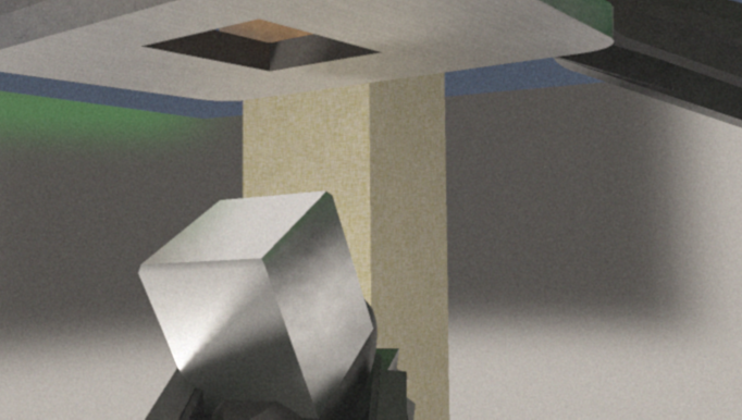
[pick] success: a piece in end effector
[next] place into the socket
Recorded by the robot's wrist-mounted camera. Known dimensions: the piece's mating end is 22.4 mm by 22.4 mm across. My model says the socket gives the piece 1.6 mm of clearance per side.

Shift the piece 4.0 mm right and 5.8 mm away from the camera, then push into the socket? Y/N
No. That move goes the wrong way. Swing the piece's tail end 18° left and 21° towards the camera, pivoting on its tip. Turn it 14° counterclockwise, as seen from its tail end. Shift the piece 4.0 mm right and 5.8 mm towards the camera. Then guide it straight in.

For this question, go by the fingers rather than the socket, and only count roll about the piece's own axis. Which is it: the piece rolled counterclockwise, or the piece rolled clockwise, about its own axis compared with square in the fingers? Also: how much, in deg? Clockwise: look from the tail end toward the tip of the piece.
19° counterclockwise

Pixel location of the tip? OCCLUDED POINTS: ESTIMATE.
x=238, y=225

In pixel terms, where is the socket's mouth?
x=265, y=49

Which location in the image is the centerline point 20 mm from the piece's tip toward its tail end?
x=276, y=332

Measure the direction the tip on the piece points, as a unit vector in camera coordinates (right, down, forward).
[-0.23, -0.91, -0.34]

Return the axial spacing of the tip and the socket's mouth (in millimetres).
26.8

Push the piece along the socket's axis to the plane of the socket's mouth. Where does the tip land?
x=238, y=56

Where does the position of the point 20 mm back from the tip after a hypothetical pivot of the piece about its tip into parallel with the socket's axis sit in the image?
x=237, y=355
